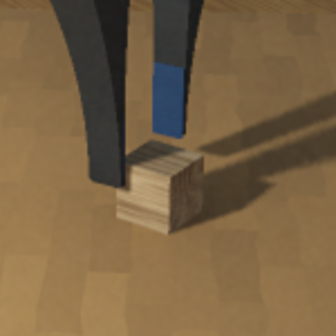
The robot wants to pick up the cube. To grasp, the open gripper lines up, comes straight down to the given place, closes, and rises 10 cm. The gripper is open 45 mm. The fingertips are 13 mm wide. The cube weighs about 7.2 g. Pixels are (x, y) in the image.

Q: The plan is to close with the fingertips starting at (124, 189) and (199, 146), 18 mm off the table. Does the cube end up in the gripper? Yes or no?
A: Yes
